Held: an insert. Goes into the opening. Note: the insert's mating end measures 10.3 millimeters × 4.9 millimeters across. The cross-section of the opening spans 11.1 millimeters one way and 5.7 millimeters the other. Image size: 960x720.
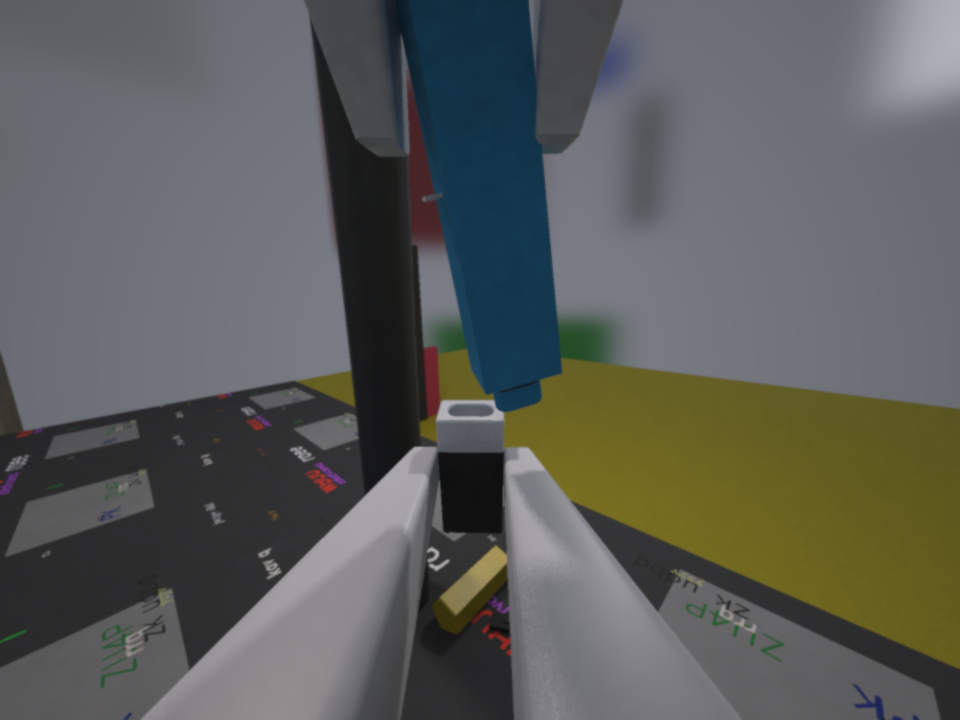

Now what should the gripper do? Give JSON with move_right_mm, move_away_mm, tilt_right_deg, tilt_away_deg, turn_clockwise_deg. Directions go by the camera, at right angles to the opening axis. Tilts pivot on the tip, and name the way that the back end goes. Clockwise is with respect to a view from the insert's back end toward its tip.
{"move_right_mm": -10.8, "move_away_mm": 8.0, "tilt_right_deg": 9, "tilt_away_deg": 4, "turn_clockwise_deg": 16}
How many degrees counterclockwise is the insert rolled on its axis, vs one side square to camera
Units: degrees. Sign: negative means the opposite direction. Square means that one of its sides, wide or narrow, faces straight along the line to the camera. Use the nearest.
15
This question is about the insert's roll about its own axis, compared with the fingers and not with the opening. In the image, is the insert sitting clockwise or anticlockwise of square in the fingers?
anticlockwise
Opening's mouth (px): [471, 409]
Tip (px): [518, 402]
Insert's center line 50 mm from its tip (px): [477, 129]
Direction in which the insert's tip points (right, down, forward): [0.17, 0.90, 0.41]
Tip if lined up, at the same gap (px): [470, 386]
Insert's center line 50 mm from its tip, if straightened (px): [528, 127]
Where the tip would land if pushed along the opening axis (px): [518, 428]
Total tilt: 10 deg
